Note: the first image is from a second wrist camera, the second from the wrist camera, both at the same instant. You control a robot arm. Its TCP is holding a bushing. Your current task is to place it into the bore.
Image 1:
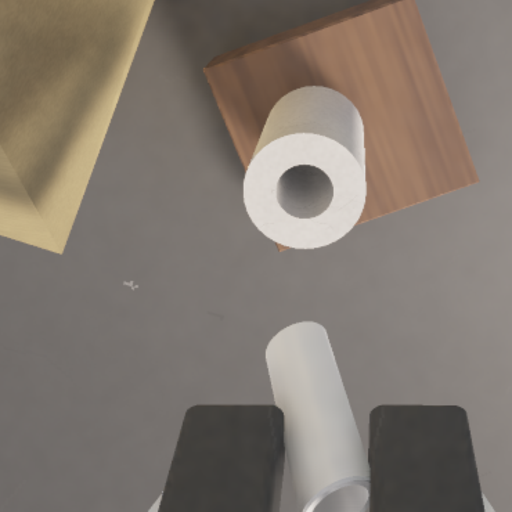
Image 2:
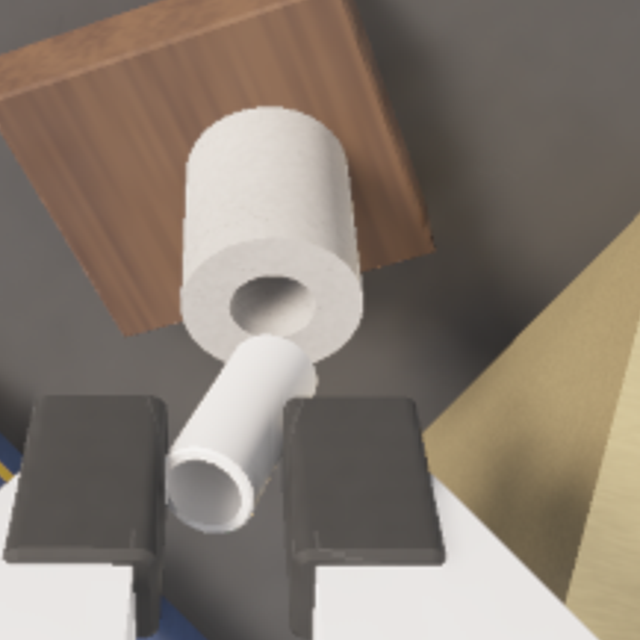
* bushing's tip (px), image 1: (296, 345)
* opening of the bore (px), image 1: (304, 191)
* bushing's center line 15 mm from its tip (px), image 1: (335, 491)
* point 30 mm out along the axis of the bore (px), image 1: (277, 351)
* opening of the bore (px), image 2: (272, 307)
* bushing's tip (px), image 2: (273, 374)
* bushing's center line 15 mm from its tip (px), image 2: (210, 482)
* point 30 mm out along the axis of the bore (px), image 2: (282, 570)
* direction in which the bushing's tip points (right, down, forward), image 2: [0.33, -0.43, 0.84]
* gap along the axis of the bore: 17.9 mm
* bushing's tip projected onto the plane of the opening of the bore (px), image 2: (268, 232)
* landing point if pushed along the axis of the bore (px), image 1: (308, 252)
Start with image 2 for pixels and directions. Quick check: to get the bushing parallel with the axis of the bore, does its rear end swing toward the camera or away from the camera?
away
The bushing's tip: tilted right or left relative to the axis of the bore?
right
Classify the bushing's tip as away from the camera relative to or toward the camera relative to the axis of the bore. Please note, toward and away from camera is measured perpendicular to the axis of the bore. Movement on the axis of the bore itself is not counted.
toward
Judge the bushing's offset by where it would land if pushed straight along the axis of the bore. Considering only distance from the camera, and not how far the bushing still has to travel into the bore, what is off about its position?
It is too close to the camera
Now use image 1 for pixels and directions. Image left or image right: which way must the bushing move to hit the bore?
Image left
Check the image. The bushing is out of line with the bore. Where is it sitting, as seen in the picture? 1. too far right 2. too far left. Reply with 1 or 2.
1
